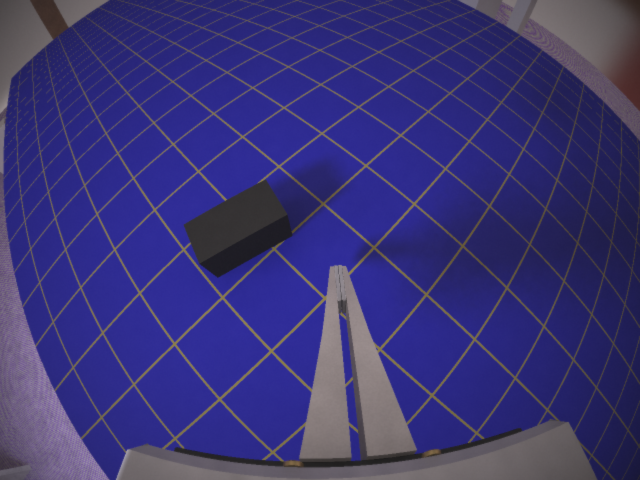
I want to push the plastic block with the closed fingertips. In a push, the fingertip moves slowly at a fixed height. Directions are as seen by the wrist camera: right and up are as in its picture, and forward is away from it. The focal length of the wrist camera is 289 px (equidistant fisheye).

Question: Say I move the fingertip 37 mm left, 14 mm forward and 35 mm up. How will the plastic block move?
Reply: It slides, and turns counterclockwise by about 25° (seen from above).

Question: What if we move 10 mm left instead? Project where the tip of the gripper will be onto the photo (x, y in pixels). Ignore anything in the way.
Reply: (319, 271)

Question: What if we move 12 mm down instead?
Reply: (337, 292)
